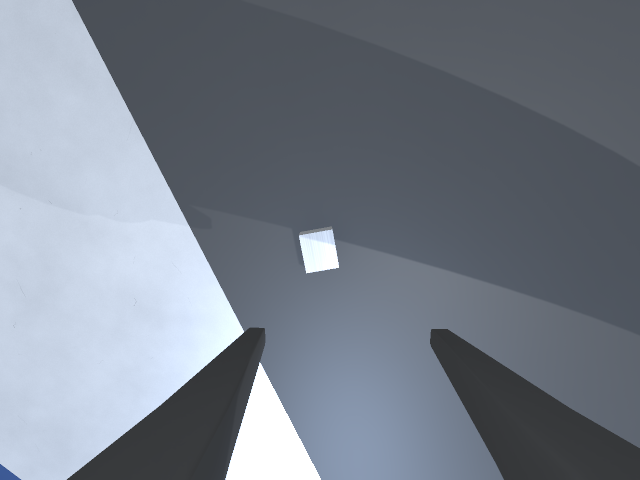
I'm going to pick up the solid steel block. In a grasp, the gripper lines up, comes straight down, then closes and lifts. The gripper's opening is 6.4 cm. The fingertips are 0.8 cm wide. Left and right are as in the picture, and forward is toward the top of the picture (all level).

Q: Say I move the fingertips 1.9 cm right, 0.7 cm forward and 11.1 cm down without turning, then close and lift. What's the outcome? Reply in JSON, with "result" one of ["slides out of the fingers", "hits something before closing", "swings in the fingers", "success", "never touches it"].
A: {"result": "hits something before closing"}

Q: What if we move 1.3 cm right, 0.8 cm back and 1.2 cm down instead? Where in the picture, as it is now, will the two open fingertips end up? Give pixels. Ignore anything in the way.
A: (301, 338) and (450, 339)

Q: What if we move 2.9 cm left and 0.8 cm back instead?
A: (192, 354) and (354, 356)

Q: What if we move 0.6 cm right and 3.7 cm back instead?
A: (283, 417) and (439, 418)

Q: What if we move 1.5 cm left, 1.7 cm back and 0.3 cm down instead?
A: (230, 370) and (388, 371)
